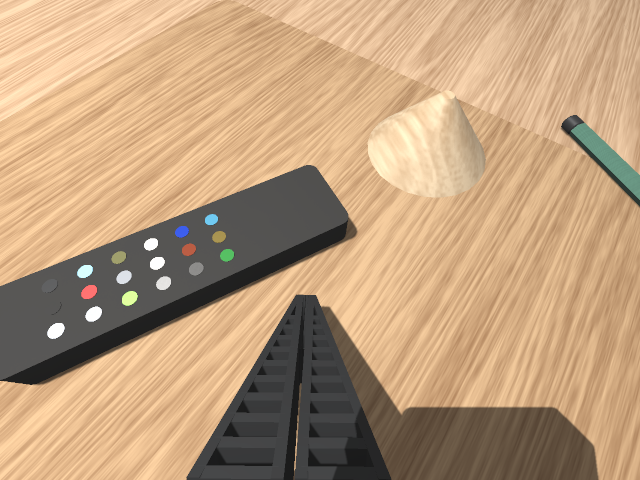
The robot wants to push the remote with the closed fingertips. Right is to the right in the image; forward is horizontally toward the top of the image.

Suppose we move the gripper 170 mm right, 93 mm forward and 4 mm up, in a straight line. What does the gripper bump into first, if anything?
Nothing

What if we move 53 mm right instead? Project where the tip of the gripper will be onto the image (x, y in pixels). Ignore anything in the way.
(417, 310)

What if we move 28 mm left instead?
(247, 309)

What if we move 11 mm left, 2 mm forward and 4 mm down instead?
(283, 307)
